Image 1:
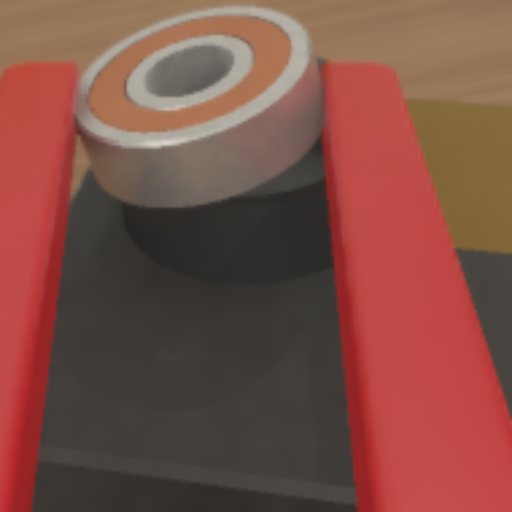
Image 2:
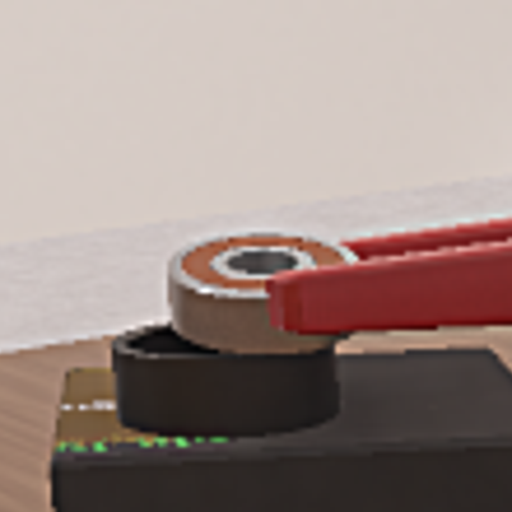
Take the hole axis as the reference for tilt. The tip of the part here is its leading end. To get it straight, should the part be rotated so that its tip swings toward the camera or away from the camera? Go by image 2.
Toward the camera
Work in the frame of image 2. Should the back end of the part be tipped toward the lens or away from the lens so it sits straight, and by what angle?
Away from the lens, 11°
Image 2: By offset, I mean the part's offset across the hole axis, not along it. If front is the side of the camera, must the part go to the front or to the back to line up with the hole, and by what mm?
To the back, 2.2 mm.
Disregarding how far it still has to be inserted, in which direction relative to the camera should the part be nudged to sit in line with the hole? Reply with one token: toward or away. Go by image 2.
away
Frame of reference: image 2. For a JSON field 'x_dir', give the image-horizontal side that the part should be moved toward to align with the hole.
left
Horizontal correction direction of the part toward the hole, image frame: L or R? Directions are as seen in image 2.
L
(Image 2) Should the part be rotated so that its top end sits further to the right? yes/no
no
